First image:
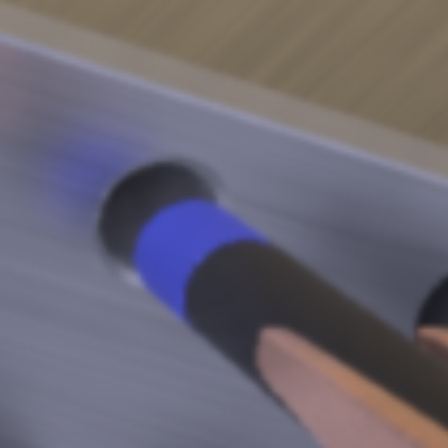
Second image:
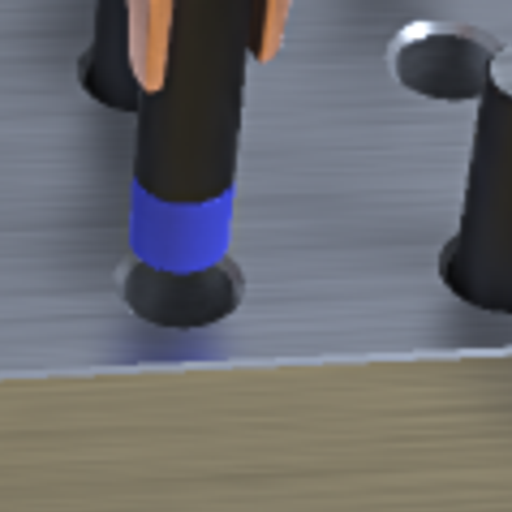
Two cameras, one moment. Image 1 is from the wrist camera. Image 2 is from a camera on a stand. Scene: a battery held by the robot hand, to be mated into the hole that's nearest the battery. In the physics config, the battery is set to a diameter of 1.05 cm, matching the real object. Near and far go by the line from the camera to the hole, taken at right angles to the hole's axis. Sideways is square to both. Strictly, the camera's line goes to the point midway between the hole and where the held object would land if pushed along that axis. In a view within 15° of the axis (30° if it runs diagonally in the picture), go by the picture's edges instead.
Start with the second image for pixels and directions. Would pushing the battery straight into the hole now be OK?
Not yet. Move the battery 0.8 mm toward the viewer. Then guide it straight in.
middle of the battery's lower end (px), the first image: [188, 251]
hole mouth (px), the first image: [163, 222]
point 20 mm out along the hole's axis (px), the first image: [279, 311]
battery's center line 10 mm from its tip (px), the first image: [245, 296]
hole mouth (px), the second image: [179, 283]
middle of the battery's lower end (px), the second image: [178, 241]
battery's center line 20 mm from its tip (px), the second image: [191, 87]
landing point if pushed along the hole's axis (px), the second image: [175, 277]
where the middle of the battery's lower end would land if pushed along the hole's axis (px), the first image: [162, 231]
